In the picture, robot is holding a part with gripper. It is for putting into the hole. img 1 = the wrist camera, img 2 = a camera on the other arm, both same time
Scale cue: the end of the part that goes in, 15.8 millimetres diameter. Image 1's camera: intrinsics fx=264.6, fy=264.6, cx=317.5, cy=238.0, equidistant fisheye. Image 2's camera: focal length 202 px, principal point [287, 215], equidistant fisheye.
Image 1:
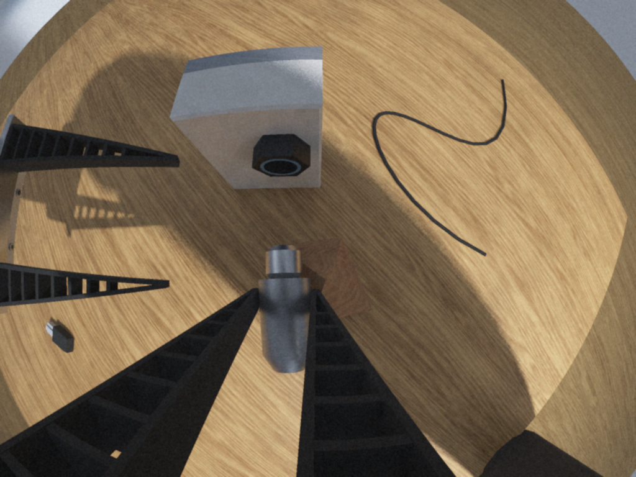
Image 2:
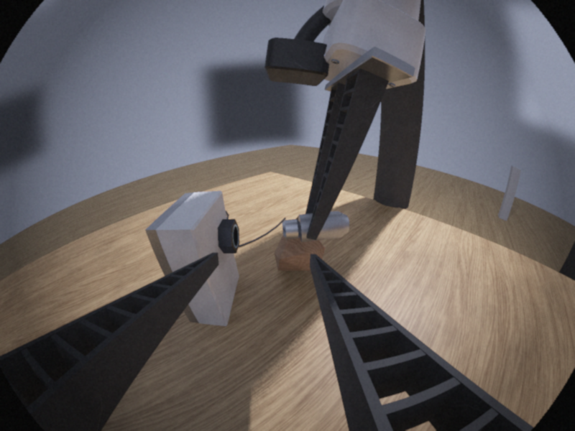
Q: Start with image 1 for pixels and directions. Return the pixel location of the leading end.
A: [283, 246]
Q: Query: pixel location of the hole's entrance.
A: [280, 167]
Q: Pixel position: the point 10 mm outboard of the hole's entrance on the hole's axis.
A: [279, 187]
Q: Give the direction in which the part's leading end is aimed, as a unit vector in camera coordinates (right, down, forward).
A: [-0.05, -0.98, 0.18]
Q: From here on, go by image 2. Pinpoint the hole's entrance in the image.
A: [235, 236]
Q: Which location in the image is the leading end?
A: [282, 230]
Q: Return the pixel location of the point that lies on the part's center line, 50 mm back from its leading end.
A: [343, 224]
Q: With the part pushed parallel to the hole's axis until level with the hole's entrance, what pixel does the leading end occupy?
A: [236, 231]
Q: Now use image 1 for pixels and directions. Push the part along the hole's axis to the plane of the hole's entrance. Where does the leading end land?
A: [285, 164]
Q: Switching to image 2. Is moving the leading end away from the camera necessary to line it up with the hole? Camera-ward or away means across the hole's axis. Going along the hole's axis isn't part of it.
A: No
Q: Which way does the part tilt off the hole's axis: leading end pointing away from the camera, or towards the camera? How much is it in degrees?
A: Towards, 1 deg
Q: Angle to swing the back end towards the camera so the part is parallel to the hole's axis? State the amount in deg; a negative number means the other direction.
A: 1
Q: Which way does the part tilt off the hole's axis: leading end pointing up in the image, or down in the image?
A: Down
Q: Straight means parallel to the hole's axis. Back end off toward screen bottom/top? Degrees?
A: Toward screen top, 3°
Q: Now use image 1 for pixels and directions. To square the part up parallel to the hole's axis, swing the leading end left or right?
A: Right
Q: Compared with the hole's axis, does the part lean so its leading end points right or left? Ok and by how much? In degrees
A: Left, 3 deg
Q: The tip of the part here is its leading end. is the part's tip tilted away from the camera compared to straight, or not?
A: yes
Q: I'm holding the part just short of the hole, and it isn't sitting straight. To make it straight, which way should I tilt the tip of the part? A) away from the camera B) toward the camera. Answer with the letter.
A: B
